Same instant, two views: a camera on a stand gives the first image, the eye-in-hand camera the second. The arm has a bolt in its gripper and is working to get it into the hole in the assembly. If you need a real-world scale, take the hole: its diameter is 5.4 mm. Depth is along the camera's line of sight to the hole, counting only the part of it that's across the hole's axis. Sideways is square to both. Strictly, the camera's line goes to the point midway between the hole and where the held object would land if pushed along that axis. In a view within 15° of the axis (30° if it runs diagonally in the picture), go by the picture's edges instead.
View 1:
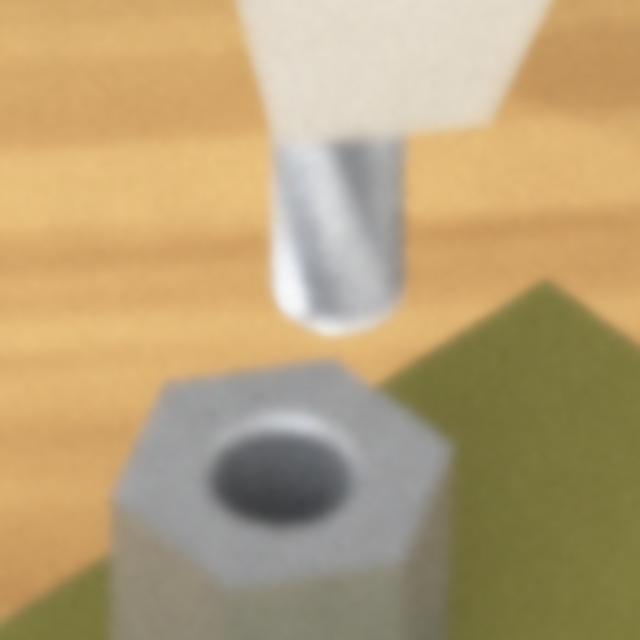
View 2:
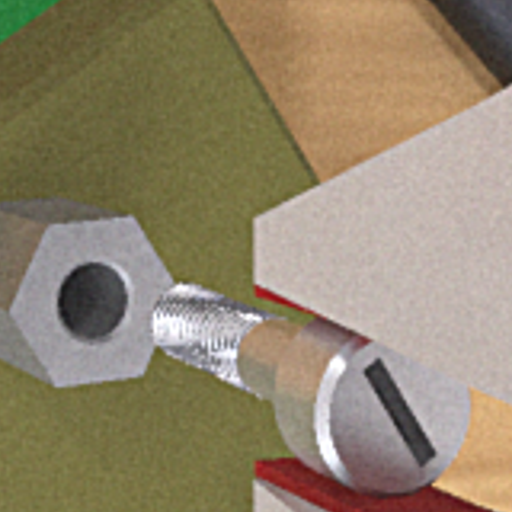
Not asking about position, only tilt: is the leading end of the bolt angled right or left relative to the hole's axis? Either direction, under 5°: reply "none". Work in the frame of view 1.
none
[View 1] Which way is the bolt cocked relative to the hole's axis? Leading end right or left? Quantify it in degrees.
1° right
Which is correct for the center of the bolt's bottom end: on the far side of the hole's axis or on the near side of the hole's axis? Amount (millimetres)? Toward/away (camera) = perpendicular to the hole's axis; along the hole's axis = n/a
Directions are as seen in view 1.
0.5 mm to the far side
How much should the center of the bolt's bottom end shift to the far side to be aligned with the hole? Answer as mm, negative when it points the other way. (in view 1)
-0.5
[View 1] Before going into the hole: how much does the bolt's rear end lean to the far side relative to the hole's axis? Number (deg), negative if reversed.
-2
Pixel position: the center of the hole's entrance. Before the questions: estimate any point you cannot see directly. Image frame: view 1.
(282, 470)
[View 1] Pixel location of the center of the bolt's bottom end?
(339, 290)
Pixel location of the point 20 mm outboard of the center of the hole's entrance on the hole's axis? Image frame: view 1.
(287, 68)
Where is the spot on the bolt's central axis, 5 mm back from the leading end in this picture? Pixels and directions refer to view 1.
(339, 191)
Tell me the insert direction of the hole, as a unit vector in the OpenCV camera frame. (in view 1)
[-0.01, 0.72, 0.69]
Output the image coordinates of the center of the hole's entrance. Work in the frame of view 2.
(95, 301)
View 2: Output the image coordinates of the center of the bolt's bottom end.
(181, 318)
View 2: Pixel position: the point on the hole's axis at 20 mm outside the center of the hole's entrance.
(240, 356)
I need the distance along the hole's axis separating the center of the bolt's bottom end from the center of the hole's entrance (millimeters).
8.8
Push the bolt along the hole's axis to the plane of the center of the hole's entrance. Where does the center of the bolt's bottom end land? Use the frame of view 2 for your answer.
(122, 297)
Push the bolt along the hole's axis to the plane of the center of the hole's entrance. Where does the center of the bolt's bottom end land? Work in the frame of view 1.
(336, 461)
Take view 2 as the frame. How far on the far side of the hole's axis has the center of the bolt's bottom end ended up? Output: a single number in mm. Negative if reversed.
+1.9
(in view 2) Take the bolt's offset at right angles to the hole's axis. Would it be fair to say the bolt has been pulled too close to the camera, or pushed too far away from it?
pushed
